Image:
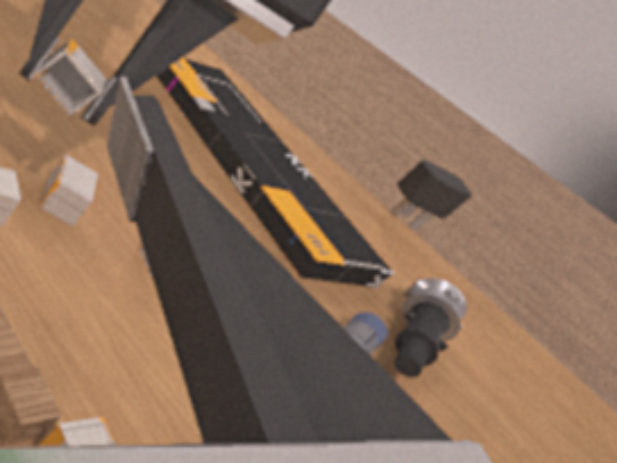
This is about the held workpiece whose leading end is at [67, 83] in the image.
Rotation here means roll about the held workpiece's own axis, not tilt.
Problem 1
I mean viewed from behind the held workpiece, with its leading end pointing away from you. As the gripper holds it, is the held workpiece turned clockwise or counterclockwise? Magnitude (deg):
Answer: counterclockwise, 16 degrees

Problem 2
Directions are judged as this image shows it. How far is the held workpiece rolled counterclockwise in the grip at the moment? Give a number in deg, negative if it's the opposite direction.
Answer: -16

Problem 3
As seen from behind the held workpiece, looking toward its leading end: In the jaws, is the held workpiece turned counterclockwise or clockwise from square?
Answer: counterclockwise
